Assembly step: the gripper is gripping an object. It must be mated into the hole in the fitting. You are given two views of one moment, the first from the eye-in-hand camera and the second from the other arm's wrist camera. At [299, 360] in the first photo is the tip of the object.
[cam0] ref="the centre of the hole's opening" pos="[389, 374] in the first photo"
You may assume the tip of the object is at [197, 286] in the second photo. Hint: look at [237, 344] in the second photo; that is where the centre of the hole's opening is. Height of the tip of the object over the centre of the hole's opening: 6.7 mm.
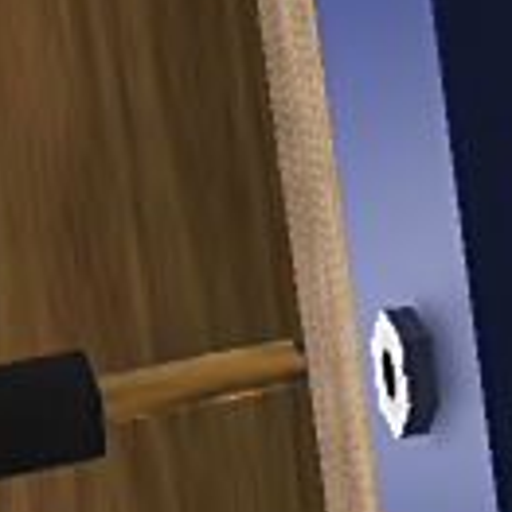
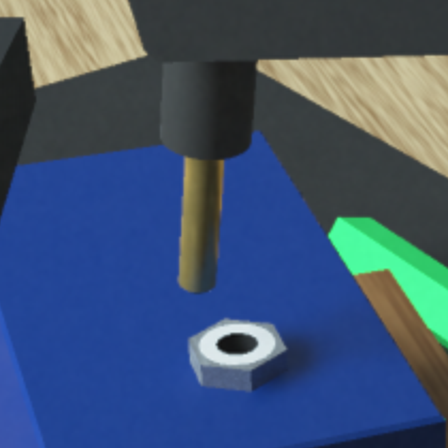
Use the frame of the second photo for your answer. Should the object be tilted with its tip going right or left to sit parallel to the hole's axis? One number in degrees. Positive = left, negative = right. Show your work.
Tip at [197, 286]
20 mm back along its center line: [207, 120]
If it were straight, that would be at [186, 116]
The difference has a component of 20.1 px right
At about 10.04 px/mm, that's 20.1 / 10.04 = 2.0 mm
Its tail end leans asin(2.0 / 20) = 6° that way, so its tip points left
So: -6
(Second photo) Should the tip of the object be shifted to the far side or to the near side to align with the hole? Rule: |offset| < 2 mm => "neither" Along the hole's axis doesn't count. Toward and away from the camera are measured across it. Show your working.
The second photo: tip at [197, 286], hole at [237, 344]
The first photo: tip at [299, 360], hole at [389, 374]
Let g be the gap along the axis, d the offset away from the second photo's camera, and s the offset to the right in the second photo
s ≈ -3.9 mm
In the second photo it looks 6.3 mm out along the axis: 0.84 g + 0.54 d + 0.01 s = 6.3
In the first photo it looks -2.2 mm across the axis (down is positive): -0.97 d + 0.24 s = -2.2
Solving: g = 6.7 mm, d = 1.3 mm
So: neither
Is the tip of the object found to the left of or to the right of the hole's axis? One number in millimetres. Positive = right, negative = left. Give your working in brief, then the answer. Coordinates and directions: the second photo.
Tip at [197, 286], hole at [237, 344]
Gap along the axis ≈ 6.7 mm
Pushed straight in, it lands at [200, 340]
Its miss has a component of 36.7 px left
Scale that way ≈ 9.37 px/mm
Offset = 36.7 / 9.37 = 3.9 mm
So: -3.9
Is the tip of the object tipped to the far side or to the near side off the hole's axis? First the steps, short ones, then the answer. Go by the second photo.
If it were straight, the object would be seen about 59° from end-on
It's seen about 57° from end-on
Its tail end leans 59 - 57 = 2° to the near side, so its tip points to the far side
So: far side
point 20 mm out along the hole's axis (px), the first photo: [150, 406]
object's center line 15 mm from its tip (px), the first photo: [126, 396]
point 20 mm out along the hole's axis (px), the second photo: [229, 179]
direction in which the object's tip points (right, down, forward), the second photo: [-0.13, 0.84, 0.53]
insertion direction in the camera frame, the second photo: [-0.02, 0.86, 0.51]
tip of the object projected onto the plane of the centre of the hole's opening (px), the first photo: [376, 350]
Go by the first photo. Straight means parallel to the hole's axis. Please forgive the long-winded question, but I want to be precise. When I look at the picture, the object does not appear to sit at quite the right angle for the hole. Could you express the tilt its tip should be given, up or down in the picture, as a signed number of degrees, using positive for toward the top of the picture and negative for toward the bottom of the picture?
-4°
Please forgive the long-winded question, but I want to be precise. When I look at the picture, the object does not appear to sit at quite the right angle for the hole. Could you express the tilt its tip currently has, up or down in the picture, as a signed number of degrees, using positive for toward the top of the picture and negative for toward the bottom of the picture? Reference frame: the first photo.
+4°
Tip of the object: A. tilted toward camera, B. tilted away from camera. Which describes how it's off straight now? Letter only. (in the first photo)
B
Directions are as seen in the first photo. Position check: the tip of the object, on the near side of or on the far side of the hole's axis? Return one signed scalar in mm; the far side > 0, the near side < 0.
3.5
